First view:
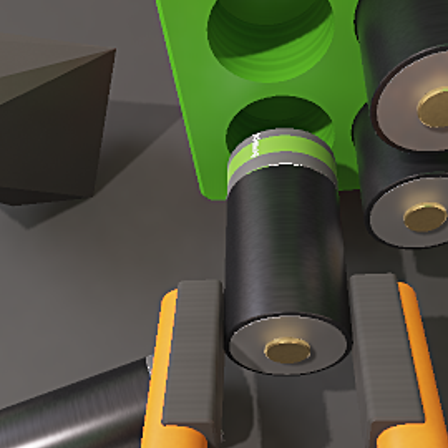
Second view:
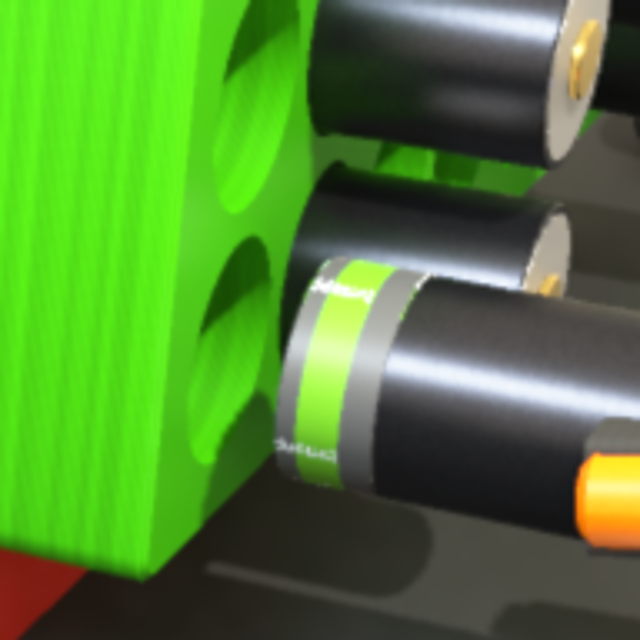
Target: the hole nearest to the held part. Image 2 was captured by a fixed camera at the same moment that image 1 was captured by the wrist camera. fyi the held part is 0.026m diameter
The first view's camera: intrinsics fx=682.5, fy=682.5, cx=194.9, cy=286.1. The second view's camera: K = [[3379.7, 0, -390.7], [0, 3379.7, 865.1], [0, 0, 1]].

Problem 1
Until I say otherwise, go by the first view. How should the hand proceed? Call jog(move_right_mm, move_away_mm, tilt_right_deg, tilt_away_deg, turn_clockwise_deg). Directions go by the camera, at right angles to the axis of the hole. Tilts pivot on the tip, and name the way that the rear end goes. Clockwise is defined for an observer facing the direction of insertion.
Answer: jog(-0.1, -0.1, 0, 0, 0)
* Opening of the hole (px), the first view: [279, 138]
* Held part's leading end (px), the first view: [281, 167]
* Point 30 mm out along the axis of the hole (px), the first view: [283, 231]
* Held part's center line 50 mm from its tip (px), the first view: [287, 347]
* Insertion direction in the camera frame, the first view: [0.05, -0.82, 0.57]
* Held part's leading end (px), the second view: [311, 367]
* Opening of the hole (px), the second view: [230, 350]
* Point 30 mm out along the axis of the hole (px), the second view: [480, 400]
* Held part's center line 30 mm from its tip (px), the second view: [567, 418]
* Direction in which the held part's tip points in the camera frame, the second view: [-0.87, -0.25, 0.42]
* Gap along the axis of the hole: 10 mm
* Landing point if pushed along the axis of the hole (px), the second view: [230, 351]
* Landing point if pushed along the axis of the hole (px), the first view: [280, 138]
